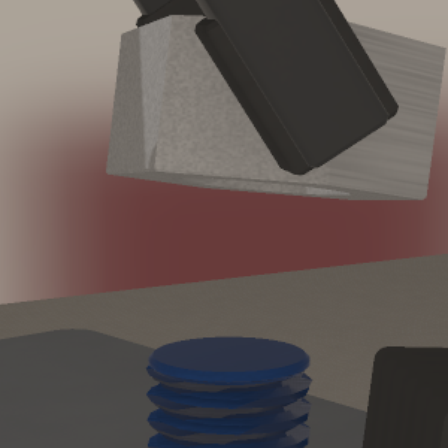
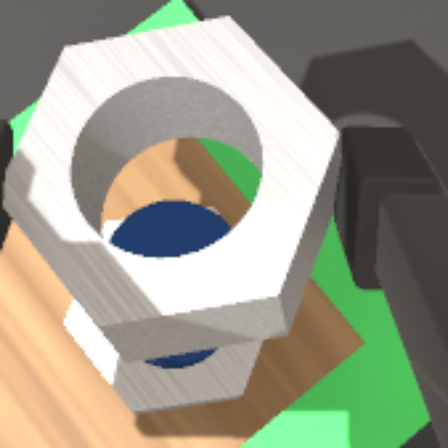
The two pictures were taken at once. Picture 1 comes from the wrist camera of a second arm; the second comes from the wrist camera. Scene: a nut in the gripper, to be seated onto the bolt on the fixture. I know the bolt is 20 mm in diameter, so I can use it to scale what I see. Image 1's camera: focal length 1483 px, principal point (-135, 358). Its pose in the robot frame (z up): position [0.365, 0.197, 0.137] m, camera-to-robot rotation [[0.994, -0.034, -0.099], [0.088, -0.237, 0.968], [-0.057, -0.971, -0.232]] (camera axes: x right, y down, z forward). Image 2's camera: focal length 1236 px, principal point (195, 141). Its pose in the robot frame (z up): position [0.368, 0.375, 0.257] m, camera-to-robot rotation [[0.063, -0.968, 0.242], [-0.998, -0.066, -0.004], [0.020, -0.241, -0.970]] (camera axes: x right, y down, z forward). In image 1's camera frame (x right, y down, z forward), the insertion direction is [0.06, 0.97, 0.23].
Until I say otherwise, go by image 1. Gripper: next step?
Swing the nut's top 7° left and 10° towards the camera, pivoting on its leading end. Move the nut 3.6 mm left and 0.7 mm away from the camera. Then push it straight on.
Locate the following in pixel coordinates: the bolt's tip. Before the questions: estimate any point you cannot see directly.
(228, 353)
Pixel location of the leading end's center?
(259, 186)
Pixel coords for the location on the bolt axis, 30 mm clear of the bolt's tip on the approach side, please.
(228, 105)
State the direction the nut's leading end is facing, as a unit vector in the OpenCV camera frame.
[-0.10, 0.99, 0.09]
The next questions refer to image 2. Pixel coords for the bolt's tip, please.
(173, 269)
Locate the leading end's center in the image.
(187, 217)
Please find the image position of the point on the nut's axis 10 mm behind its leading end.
(175, 187)
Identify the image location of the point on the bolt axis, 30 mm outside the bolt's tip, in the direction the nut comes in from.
(174, 231)
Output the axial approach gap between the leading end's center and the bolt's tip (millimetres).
20.4
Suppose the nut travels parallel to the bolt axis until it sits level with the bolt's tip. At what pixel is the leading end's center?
(185, 245)
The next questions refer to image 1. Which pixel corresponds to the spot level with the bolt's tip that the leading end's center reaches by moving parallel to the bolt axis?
(258, 355)
